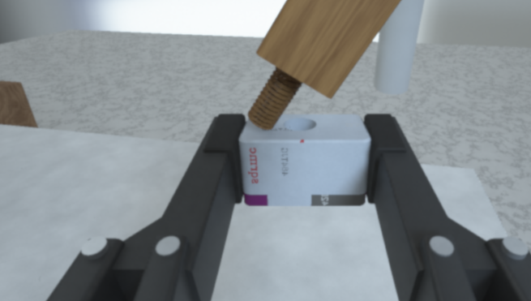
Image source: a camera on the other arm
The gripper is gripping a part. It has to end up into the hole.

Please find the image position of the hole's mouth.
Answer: [299, 124]

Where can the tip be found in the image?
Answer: [260, 120]

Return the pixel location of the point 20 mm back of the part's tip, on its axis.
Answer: [291, 71]

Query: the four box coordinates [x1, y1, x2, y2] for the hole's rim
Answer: [283, 118, 316, 130]

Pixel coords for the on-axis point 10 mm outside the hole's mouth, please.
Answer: [299, 96]

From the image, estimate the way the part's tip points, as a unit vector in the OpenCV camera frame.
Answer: [-0.53, 0.74, 0.41]

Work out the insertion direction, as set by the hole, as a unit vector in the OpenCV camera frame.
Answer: [0.00, 0.92, 0.39]

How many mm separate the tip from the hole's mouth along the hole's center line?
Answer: 3 mm

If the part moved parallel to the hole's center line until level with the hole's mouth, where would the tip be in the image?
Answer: [260, 129]

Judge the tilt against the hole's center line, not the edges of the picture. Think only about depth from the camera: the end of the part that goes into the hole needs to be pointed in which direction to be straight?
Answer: Toward the camera

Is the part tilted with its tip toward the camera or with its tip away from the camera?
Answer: It's tilted 9° with its tip away from the camera.

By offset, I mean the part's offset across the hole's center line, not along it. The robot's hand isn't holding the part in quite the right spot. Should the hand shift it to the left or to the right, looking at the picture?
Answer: It should shift it to the right.

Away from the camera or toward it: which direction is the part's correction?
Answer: Away from the camera.

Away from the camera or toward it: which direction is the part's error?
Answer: Toward the camera.
